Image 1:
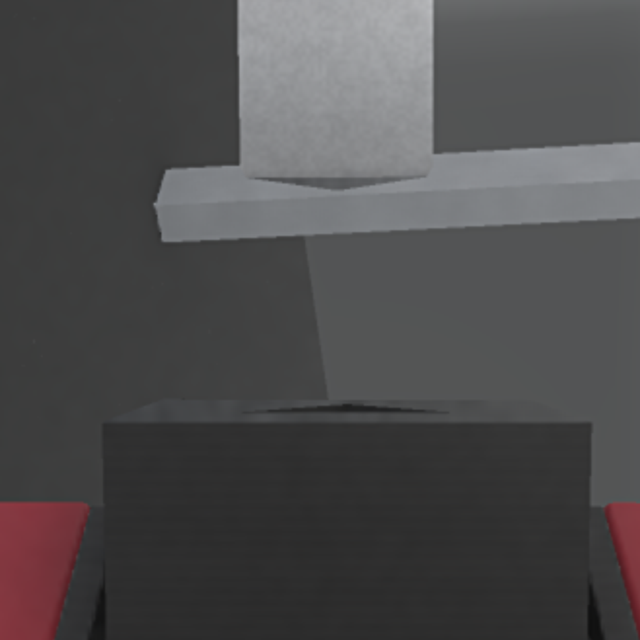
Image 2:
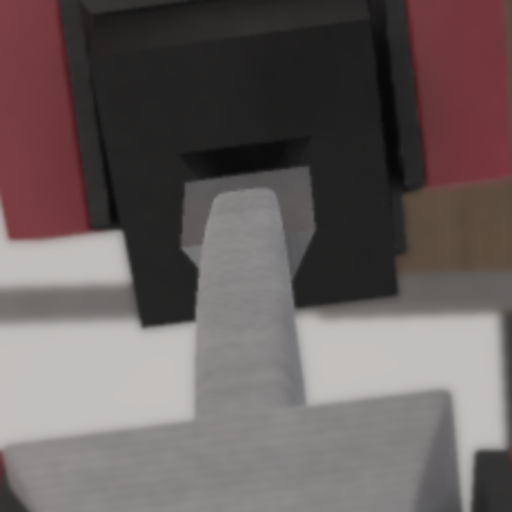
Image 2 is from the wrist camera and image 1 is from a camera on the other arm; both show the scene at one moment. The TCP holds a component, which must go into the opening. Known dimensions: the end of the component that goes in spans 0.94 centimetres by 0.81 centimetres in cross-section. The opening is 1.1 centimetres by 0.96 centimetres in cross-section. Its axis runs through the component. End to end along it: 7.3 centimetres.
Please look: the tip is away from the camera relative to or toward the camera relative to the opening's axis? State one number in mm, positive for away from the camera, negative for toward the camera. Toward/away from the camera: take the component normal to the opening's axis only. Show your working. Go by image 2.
Image 2: tip at (252, 206), opening at (249, 181)
Image 1: tip at (336, 182), opening at (347, 409)
Let g be the gap along the axis, d the offset away from image 2's camera, and s the offset to the right in image 2
s ≈ 0.2 mm
In image 2 it looks 1.9 mm out along the axis: 0.37 g + 0.93 d = 1.9
In image 1 it looks 11.5 mm out along the axis: 1.0 g + 0.05 d + 0.01 s = 11.5
Solving: g = 11.6 mm, d = -2.6 mm
Final answer: -2.6

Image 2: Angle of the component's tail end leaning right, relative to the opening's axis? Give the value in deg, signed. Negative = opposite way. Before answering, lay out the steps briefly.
Tip at (252, 206)
30 mm back along its center line: (255, 390)
If it were straight, that would be at (252, 391)
The difference has a component of 3.2 px right
At about 16.09 px/mm, that's 3.2 / 16.09 = 0.2 mm
Its tail end leans asin(0.2 / 30) = 0° that way
Final answer: 0
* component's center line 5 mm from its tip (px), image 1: (336, 79)
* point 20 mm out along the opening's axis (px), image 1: (347, 19)
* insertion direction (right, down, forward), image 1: [0.00, 0.99, 0.14]
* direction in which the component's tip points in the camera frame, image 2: [-0.02, -0.52, 0.85]
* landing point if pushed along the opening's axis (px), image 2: (251, 151)
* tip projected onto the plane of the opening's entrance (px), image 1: (337, 411)

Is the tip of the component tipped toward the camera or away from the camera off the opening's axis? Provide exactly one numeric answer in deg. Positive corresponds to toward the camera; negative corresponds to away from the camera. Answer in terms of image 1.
0
